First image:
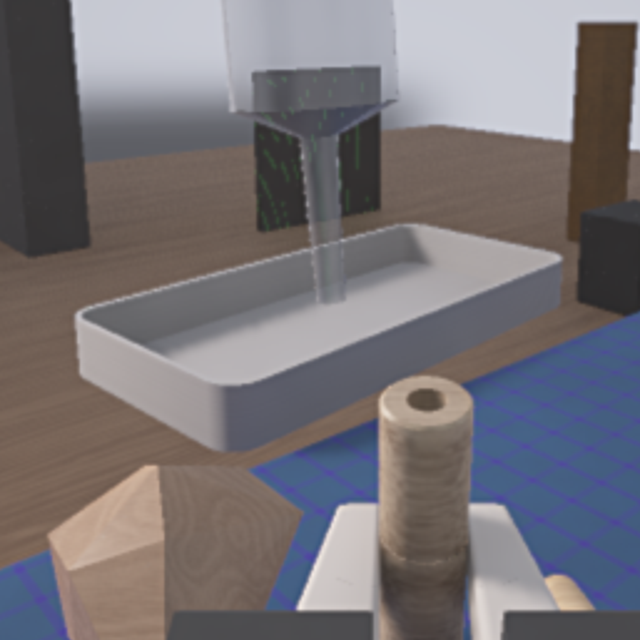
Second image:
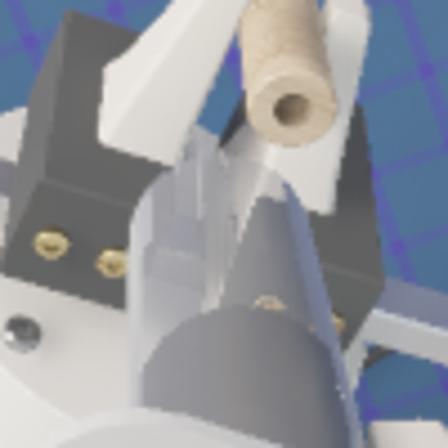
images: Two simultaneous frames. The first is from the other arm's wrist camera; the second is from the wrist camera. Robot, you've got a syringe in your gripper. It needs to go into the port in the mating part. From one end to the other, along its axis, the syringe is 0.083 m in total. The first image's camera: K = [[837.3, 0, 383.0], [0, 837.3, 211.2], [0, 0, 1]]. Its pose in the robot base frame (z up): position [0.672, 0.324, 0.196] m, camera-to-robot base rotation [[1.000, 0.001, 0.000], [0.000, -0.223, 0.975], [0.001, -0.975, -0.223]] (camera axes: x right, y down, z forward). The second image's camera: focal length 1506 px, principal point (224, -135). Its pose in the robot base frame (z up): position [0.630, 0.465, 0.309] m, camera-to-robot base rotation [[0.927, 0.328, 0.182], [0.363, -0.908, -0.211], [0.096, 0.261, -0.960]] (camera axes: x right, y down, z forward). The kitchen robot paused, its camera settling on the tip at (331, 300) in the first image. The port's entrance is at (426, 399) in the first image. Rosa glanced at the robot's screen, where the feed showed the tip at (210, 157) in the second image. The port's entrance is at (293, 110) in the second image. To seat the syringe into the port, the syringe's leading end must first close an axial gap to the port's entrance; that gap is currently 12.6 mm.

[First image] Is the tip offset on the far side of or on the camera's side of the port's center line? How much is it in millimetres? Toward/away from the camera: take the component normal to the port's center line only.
1 mm to the camera's side
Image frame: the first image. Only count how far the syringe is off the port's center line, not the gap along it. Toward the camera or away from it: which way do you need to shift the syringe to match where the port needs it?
Away
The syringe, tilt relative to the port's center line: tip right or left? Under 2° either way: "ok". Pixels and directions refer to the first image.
Right
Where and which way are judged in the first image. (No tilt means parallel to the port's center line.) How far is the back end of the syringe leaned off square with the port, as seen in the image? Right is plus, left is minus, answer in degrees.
-3.7°
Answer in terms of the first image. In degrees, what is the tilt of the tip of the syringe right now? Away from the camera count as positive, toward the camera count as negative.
-11.2°
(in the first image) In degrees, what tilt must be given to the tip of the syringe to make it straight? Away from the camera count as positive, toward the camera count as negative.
+11.2°
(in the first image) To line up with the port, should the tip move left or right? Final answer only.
Right
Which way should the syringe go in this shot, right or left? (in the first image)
It should go right.
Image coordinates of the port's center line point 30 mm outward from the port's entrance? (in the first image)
(432, 130)
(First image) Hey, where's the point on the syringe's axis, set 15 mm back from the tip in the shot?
(319, 152)
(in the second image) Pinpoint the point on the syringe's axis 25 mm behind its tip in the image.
(222, 267)
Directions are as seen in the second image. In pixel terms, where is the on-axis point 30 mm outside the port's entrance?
(321, 284)
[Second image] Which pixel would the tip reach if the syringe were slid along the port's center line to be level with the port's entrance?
(206, 92)
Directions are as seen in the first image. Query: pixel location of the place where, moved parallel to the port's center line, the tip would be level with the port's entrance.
(333, 406)
